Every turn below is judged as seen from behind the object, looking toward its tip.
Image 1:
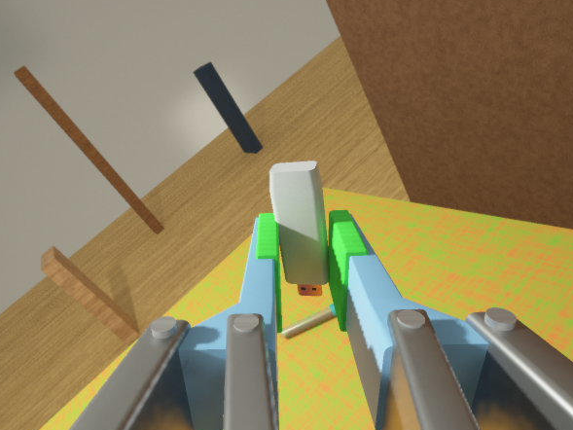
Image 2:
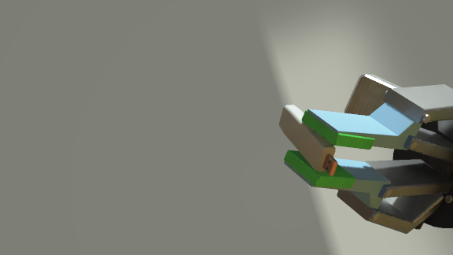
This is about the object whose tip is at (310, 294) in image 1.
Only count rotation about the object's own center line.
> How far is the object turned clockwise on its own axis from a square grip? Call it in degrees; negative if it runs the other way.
+14.9
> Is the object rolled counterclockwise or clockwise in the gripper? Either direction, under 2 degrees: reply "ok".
Clockwise
